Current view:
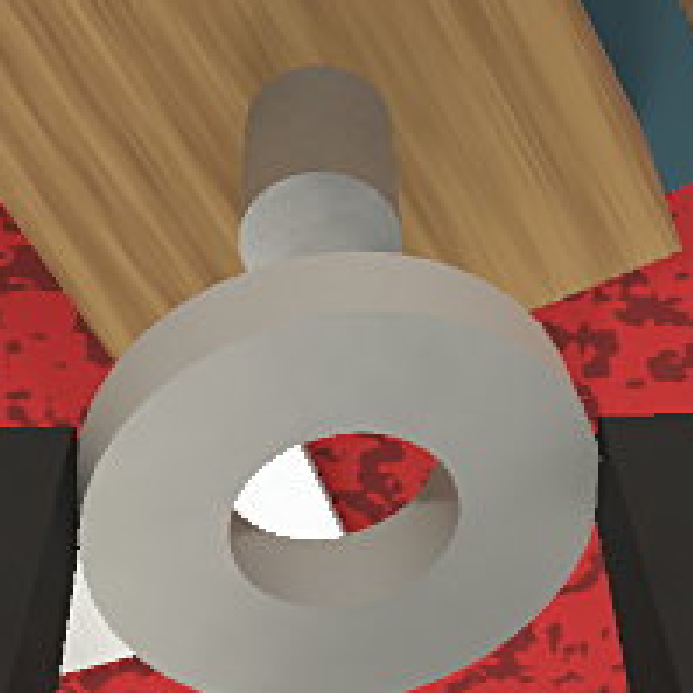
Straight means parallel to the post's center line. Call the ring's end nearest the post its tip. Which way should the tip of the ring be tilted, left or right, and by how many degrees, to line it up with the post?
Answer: Right, 8.3 degrees

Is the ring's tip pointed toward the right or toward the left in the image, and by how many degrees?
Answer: Toward the left, 8.3°

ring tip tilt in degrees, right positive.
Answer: -8.3
